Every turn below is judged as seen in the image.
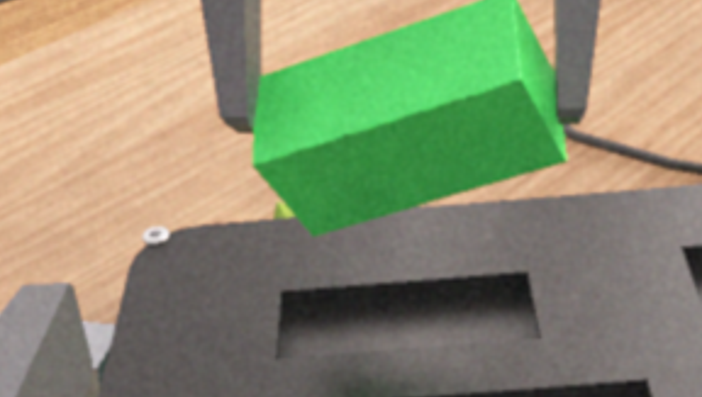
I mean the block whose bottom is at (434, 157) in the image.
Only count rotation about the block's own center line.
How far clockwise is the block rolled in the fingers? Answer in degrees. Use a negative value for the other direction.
-4
